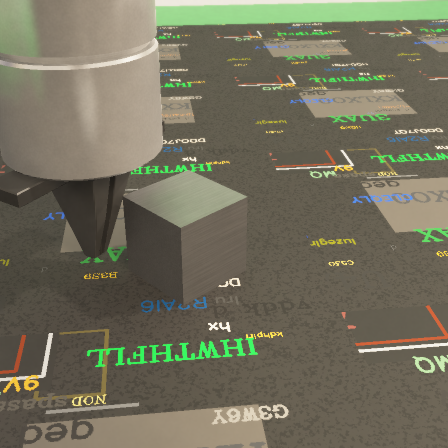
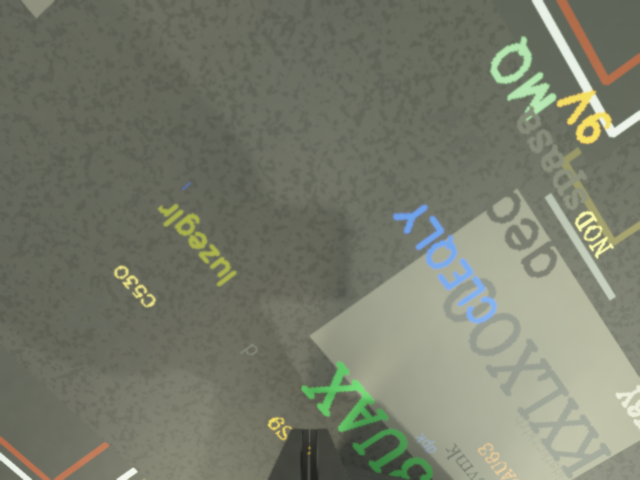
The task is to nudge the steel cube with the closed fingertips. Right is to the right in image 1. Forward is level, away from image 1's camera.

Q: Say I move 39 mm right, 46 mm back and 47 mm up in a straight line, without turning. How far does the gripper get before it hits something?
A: About 4 mm
